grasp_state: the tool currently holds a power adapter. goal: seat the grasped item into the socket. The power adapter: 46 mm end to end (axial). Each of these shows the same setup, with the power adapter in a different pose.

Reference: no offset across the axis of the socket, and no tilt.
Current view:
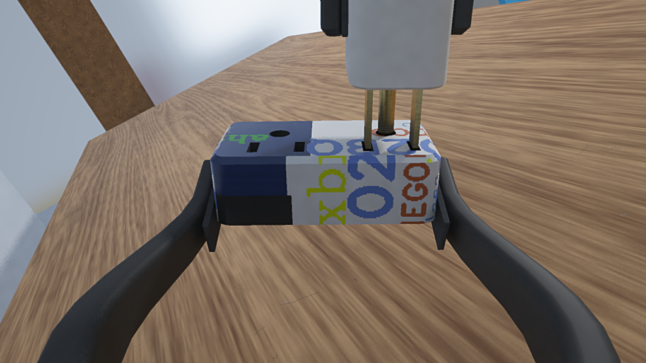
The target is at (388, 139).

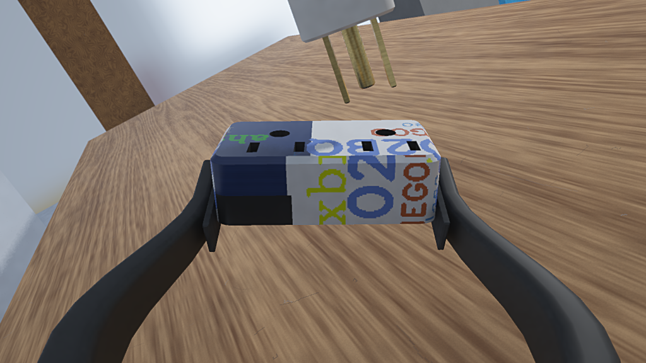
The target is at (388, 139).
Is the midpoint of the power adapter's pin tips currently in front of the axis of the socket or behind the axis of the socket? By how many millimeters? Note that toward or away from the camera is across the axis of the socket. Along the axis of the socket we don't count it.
behind, 1 mm
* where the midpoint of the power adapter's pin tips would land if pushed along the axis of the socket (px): (367, 137)

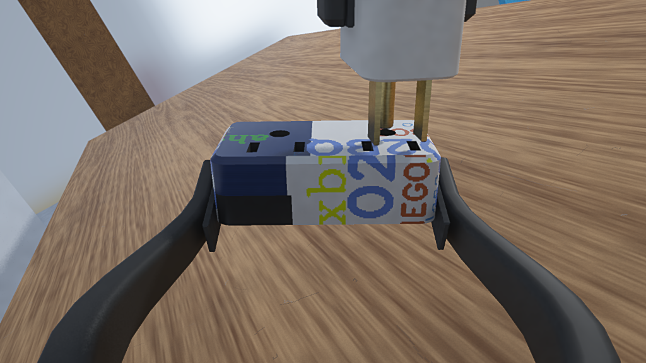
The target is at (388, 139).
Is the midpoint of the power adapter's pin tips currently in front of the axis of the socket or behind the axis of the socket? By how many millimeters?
in front, 5 mm
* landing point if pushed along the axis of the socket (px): (390, 145)

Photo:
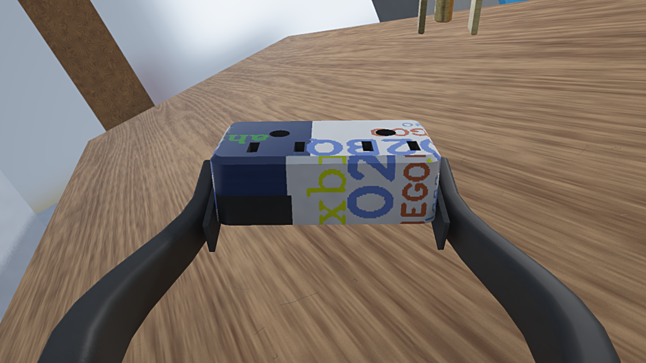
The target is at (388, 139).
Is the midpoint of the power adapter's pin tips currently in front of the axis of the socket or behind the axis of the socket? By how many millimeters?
behind, 4 mm
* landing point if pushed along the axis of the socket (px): (434, 137)

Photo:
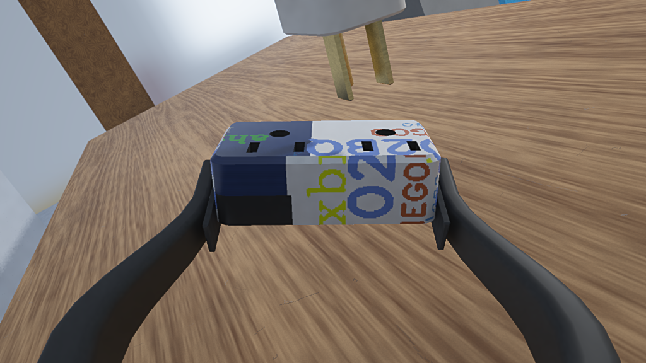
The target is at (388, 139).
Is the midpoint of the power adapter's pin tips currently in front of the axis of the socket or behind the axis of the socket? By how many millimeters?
behind, 2 mm
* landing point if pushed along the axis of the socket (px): (355, 136)

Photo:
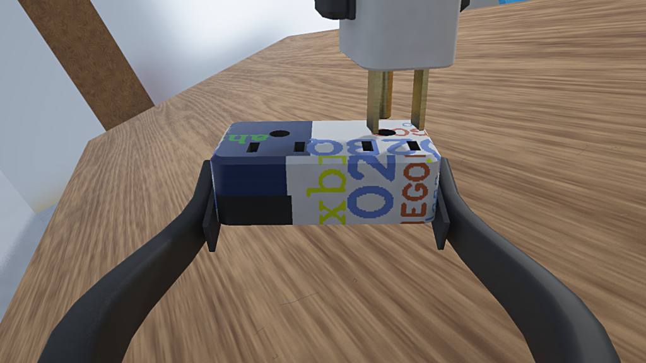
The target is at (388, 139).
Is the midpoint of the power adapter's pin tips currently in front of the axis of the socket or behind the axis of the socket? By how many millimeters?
0 mm
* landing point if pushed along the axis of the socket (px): (388, 139)

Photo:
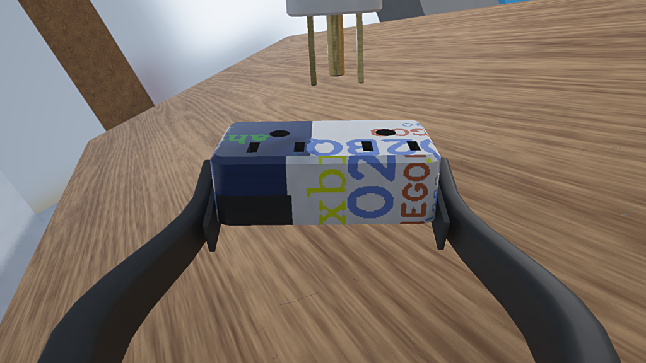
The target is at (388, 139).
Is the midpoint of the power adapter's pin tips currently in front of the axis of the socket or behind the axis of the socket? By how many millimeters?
behind, 6 mm
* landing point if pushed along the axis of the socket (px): (337, 131)

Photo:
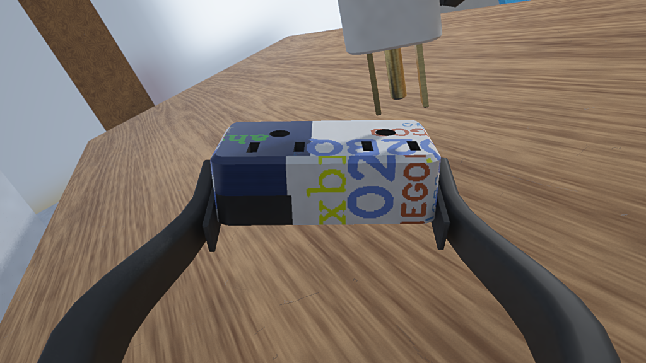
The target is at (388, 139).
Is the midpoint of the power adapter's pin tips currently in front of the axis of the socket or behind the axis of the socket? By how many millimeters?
behind, 5 mm
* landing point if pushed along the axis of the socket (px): (398, 134)
